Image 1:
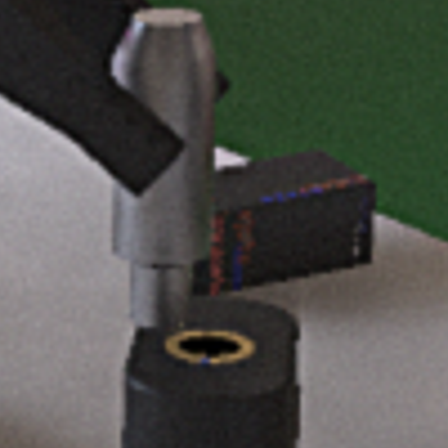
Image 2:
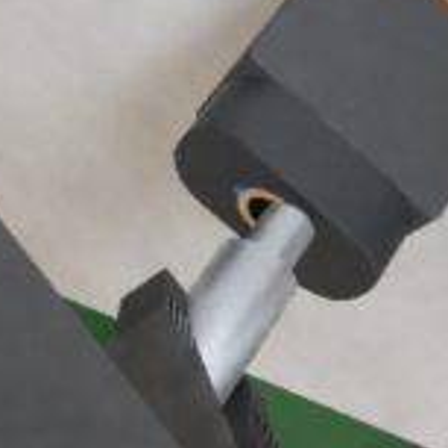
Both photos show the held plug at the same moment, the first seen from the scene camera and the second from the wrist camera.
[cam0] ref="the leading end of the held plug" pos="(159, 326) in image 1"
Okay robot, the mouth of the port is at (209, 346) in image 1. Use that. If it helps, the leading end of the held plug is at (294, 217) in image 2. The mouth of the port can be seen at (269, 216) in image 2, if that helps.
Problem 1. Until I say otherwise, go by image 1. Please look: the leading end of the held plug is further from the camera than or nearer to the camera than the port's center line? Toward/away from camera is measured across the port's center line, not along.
further
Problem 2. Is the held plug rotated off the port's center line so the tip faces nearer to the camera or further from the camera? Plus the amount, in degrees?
0°
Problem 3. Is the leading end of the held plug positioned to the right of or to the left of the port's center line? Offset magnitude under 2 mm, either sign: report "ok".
left
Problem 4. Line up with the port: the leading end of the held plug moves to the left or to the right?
right
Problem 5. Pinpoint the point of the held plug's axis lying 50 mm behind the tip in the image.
(166, 42)
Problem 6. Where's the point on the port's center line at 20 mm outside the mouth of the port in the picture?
(212, 235)
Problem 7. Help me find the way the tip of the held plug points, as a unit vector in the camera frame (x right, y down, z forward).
[0.03, 0.93, 0.36]
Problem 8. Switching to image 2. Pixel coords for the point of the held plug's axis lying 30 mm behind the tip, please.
(213, 334)
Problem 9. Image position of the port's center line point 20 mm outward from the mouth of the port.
(218, 289)
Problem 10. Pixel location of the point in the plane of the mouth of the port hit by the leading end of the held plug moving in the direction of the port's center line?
(299, 209)
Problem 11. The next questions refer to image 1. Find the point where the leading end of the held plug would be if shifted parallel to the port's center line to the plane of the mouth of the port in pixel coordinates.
(158, 338)
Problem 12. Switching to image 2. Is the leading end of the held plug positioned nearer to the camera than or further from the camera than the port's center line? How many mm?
nearer, 8 mm
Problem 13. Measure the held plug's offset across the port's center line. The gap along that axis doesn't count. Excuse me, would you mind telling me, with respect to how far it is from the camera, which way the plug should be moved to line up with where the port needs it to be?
Farther from the camera
